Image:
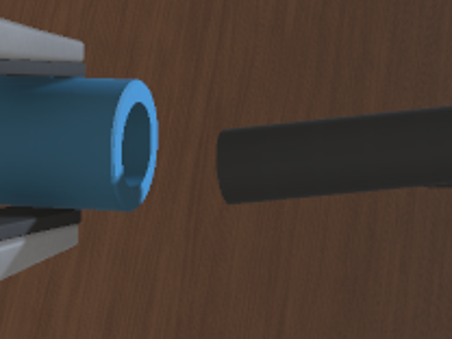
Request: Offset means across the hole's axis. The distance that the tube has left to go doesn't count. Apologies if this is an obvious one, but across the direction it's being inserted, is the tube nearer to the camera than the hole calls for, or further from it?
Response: further

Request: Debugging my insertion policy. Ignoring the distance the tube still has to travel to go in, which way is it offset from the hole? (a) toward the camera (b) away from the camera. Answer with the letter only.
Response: b

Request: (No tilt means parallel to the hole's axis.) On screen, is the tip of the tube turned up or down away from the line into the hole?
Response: down

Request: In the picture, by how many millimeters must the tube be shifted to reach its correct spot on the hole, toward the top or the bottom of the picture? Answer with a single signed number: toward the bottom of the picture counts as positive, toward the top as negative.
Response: -2.3 mm

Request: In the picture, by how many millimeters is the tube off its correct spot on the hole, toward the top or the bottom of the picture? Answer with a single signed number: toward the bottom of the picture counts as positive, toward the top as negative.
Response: +2.3 mm

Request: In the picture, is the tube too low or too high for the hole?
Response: It's too low in the picture.
